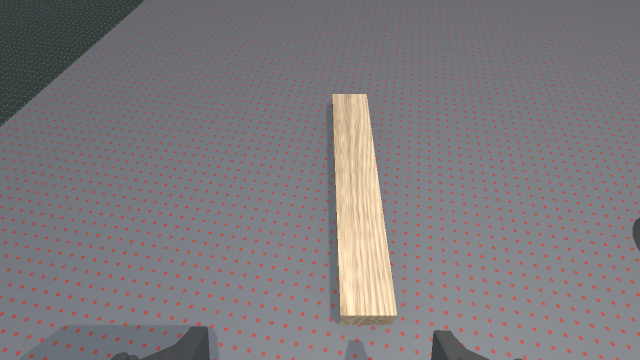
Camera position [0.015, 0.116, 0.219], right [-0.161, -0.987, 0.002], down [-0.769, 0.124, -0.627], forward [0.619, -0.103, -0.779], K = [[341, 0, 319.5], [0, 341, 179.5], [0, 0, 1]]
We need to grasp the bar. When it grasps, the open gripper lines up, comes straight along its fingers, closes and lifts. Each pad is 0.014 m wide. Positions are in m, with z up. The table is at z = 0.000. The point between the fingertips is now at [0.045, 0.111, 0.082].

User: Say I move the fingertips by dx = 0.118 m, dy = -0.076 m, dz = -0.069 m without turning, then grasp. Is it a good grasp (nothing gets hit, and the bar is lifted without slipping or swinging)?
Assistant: No.

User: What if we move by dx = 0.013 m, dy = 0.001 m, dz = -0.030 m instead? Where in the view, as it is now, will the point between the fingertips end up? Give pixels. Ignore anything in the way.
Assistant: [312, 334]

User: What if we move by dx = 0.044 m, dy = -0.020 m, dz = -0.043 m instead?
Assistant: [342, 275]
